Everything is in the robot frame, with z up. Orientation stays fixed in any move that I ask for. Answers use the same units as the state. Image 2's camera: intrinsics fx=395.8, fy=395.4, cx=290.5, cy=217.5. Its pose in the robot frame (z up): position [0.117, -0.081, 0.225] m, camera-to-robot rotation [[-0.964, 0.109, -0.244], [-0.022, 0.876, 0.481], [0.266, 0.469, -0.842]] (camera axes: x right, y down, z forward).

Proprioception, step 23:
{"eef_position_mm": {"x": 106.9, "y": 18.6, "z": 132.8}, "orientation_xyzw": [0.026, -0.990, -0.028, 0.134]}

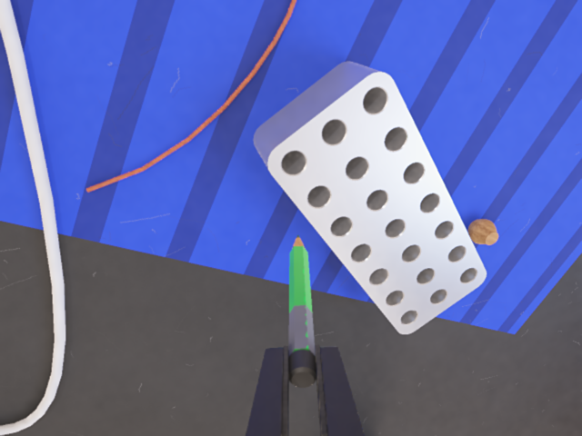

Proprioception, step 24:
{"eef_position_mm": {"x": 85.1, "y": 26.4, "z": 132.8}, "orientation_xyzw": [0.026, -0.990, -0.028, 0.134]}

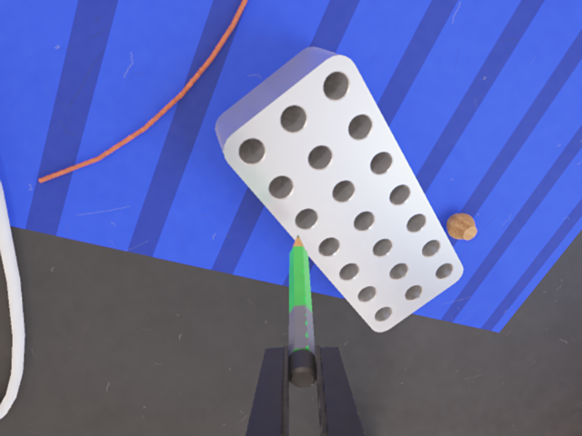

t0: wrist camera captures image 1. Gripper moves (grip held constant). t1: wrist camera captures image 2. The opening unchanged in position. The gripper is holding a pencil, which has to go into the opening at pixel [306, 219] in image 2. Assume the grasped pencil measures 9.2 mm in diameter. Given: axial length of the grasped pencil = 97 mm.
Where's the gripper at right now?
{"x": 85.1, "y": 26.4, "z": 132.8}
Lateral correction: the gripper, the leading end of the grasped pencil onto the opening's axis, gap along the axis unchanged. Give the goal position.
{"x": 77.2, "y": 22.6, "z": 132.8}
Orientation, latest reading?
[0.026, -0.990, -0.028, 0.134]
